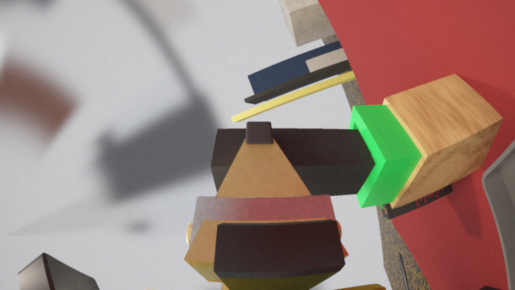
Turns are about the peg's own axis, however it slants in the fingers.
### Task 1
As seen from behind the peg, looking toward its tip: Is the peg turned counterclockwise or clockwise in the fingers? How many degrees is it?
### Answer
0°
